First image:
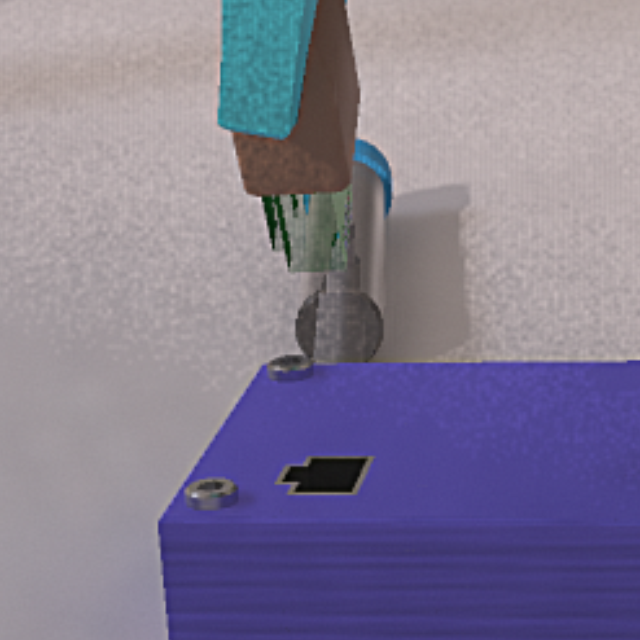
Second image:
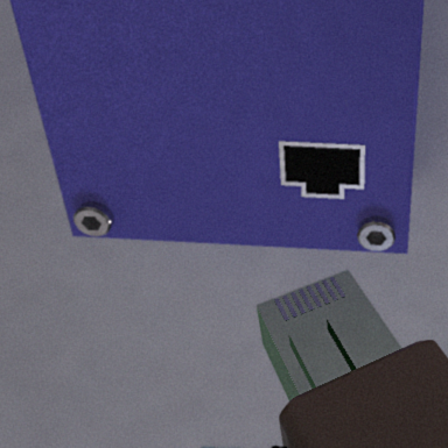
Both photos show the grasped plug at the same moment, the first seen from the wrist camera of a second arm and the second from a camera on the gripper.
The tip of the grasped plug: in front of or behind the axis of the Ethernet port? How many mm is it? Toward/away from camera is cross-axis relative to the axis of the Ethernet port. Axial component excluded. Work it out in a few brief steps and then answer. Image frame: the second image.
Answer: The second image: tip at (304, 305), Ethernet port at (322, 165)
The first image: tip at (321, 237), Ethernet port at (331, 475)
Let g be the gap along the axis, d the offset away from the second image's camera, and s the offset to the right in the second image
s ≈ 1.2 mm
In the second image it looks 16.7 mm out along the axis: 0.59 g + 0.81 d - 0.01 s = 16.7
In the first image it looks 27.9 mm out along the axis: 0.94 g + 0.13 d - 0.32 s = 27.9
Solving: g = 30.3 mm, d = -1.4 mm
So: in front, 1.4 mm
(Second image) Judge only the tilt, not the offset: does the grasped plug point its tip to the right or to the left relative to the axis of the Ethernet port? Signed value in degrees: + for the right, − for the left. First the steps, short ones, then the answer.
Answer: Tip at (304, 305)
10 mm back along its center line: (340, 367)
If it were straight, that would be at (291, 376)
The difference has a component of 46.2 px to the right
At about 9.3 px/mm, that's 46.2 / 9.3 = 5.0 mm
Its rear end leans asin(5.0 / 10) = 30° that way, so its tip points to the left
So: -30
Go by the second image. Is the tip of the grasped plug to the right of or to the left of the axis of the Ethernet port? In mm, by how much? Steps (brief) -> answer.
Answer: Tip at (304, 305), Ethernet port at (322, 165)
Gap along the axis ≈ 30.3 mm
Pushed straight in, it lands at (331, 160)
Its miss has a component of 7.8 px to the right
Scale that way ≈ 6.28 px/mm
Offset = 7.8 / 6.28 = 1.2 mm
So: right, 1.2 mm
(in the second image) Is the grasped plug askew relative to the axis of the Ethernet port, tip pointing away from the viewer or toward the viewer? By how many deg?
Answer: away, 6°
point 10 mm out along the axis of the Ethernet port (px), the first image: (326, 397)
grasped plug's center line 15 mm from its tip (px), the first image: (303, 143)
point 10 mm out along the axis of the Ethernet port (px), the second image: (314, 204)
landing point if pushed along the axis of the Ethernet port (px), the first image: (338, 479)
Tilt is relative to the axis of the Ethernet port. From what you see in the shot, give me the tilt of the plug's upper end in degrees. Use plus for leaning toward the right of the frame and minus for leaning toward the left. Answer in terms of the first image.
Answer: -5°
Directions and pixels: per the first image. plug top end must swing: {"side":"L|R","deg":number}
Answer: {"side":"R","deg":5}
